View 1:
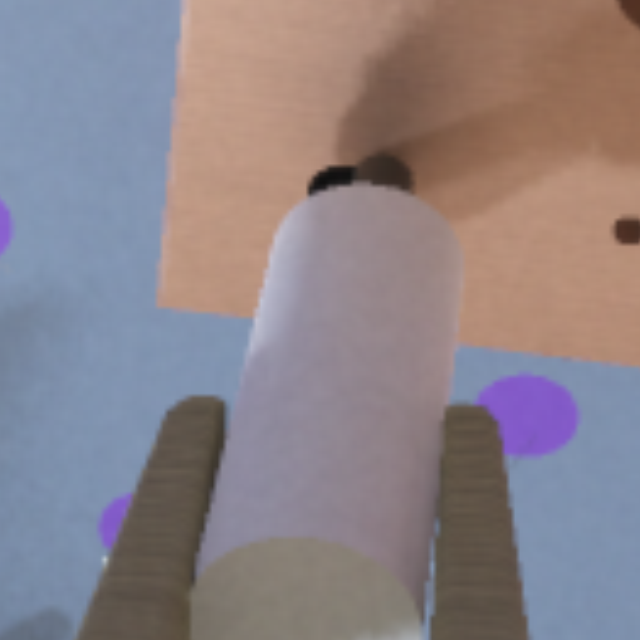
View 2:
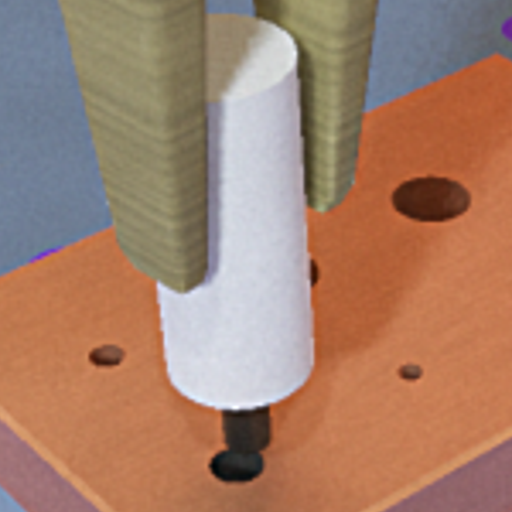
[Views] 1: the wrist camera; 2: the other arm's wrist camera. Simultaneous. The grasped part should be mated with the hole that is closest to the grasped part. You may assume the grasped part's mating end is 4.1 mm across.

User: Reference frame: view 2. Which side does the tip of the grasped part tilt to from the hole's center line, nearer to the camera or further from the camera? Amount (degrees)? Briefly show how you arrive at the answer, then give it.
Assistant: If it were straight, the grasped part would be seen about 49° from end-on
It's seen about 48° from end-on
Its rear end leans 49 - 48 = 1° nearer to the camera, so its tip points further from the camera
Answer: further, 1°

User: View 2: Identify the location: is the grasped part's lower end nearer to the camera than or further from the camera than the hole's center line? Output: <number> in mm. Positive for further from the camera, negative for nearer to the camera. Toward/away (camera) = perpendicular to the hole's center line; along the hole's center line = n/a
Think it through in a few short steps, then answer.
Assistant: View 2: tip at (247, 439), hole at (236, 465)
View 1: tip at (383, 178), hole at (342, 194)
Let g be the gap along the axis, d the offset away from view 2's camera, and s the offset to the right in view 2
s ≈ 1.0 mm
In view 2 it looks 2.1 mm out along the axis: 0.75 g + 0.66 d = 2.1
In view 1 it looks -1.3 mm out along the axis: 0.6 g - 0.66 d + 0.45 s = -1.3
Solving: g = 0.3 mm, d = 2.9 mm
Answer: 2.9
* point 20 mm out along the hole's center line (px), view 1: (311, 405)
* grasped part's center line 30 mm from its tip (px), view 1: (323, 517)
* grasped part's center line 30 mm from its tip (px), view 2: (221, 142)
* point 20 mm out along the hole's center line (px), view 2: (225, 270)
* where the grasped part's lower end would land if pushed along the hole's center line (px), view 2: (248, 441)
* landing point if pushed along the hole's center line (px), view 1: (383, 176)
